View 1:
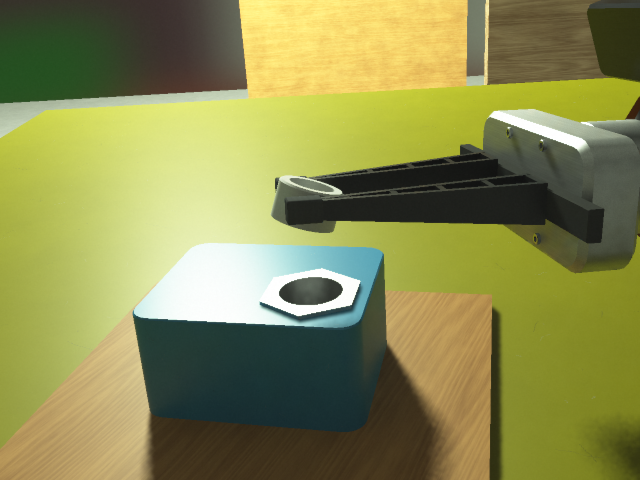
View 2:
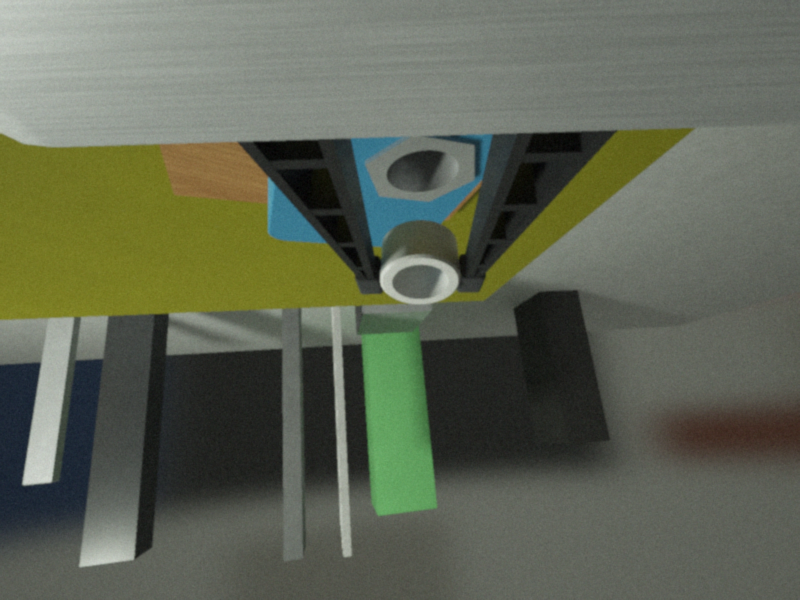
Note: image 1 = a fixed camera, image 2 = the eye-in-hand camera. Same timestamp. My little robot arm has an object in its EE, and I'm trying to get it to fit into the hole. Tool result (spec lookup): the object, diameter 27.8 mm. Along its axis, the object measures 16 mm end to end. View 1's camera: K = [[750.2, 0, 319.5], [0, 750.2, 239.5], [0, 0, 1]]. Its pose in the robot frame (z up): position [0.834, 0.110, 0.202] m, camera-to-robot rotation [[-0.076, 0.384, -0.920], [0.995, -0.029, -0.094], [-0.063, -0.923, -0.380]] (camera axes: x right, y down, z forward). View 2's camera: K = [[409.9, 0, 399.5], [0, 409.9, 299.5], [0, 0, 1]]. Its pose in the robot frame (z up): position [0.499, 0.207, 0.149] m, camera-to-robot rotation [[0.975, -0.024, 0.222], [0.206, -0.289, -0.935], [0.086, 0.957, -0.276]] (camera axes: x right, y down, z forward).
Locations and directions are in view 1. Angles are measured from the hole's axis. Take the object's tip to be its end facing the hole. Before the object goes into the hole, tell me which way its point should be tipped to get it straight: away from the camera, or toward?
Away
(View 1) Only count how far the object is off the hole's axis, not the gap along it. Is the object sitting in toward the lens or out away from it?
out
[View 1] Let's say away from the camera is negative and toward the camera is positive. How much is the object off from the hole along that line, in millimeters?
-4.2 mm
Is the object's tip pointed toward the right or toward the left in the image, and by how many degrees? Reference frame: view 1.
Toward the left, 18°
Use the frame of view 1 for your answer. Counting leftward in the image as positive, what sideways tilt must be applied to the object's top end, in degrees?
18°
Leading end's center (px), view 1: (302, 221)
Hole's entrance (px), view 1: (310, 290)
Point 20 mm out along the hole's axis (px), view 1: (307, 248)
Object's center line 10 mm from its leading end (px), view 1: (308, 199)
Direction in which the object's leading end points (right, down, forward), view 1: [-0.25, 0.94, 0.24]
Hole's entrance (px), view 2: (422, 172)
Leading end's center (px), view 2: (419, 247)
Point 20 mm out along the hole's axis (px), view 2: (428, 219)
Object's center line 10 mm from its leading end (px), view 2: (419, 268)
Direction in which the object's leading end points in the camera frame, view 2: [0.01, -0.82, 0.58]
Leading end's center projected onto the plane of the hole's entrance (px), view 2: (411, 175)
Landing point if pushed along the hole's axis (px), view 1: (307, 286)
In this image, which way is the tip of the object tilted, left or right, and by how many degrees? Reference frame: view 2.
Right, 3 degrees
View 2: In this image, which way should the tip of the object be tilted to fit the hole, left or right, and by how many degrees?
Left, 3 degrees
